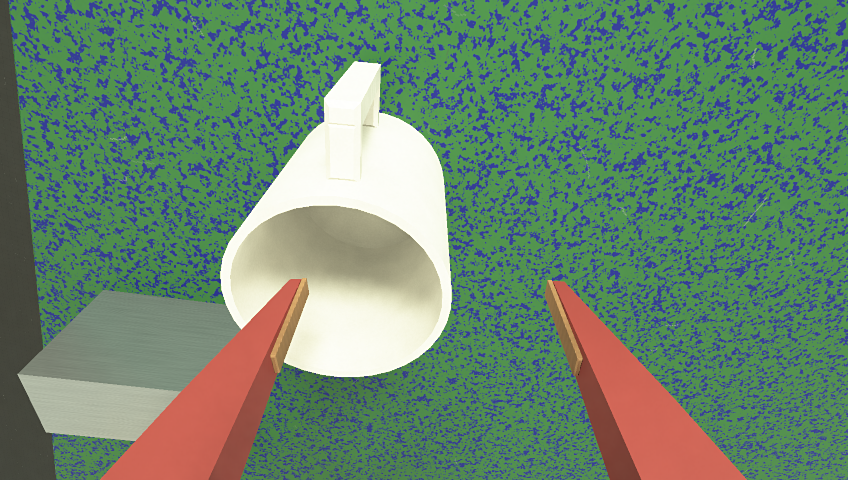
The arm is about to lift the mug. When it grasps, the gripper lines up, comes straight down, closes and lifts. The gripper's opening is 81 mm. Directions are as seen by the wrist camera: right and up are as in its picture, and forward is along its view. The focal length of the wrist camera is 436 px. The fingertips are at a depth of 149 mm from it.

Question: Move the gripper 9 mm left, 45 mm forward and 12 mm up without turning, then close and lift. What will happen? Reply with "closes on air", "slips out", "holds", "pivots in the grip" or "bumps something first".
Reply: holds
